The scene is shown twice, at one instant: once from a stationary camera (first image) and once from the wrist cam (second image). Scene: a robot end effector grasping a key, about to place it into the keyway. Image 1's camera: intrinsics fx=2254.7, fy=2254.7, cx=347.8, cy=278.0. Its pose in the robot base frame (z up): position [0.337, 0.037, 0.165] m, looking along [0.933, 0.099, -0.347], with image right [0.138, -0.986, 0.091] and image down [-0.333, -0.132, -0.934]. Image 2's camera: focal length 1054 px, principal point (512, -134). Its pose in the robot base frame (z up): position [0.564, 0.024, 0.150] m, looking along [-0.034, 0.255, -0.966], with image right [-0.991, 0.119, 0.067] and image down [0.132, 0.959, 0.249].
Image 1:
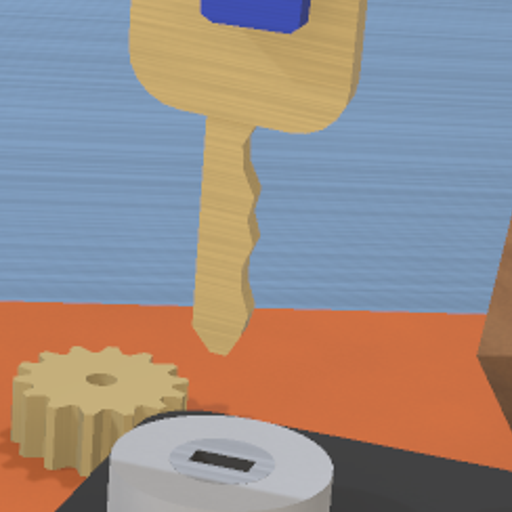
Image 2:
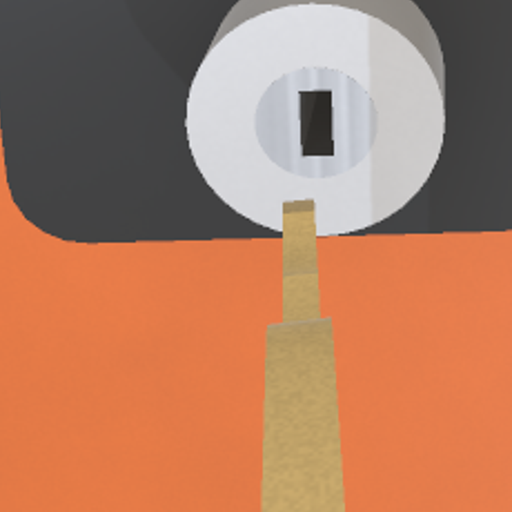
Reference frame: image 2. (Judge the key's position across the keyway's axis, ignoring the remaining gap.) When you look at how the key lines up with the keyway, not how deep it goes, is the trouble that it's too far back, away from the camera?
Yes
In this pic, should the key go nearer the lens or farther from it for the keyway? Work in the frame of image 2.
Nearer
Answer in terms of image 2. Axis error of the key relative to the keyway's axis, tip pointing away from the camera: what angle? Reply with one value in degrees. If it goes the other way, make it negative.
+4
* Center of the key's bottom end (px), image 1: (222, 348)
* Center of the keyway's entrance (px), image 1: (222, 461)
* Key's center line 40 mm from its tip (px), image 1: (245, 40)
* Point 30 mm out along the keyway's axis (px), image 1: (240, 230)
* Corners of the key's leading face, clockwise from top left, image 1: (217, 341), (234, 345), (226, 356), (209, 352)
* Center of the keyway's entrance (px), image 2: (316, 123)
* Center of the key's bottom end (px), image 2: (299, 210)
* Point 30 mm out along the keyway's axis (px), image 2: (273, 307)
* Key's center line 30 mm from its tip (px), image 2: (305, 445)
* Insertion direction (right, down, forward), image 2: [-0.07, -0.25, 0.97]
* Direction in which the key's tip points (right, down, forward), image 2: [-0.21, -0.21, 0.96]
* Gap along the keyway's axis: 1.47 cm
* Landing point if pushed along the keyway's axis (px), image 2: (316, 133)
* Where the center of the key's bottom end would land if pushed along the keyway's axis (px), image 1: (213, 459)
